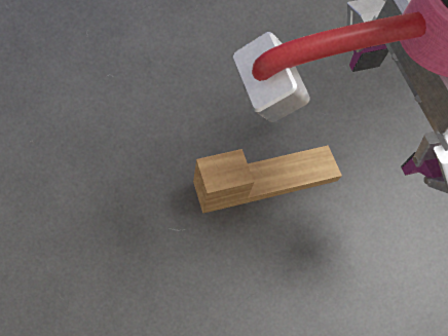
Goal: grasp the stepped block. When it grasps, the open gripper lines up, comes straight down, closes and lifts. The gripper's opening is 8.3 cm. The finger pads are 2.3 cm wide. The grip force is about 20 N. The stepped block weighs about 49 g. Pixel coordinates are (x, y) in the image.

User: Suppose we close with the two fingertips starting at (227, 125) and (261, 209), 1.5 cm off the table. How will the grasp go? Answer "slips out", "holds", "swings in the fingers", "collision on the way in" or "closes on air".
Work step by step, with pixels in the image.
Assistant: Way in: clear.
The fingers overlap it by 3.0 cm from their tips.
Width at the pads: 3.0 cm
Once gripped, the pads press on it head-on.
Weight: about 49 g
Center of mass: (246, 178), 0.5 cm horizontally from the middle of where it's gripped
The pads can hold that.
Answer: holds
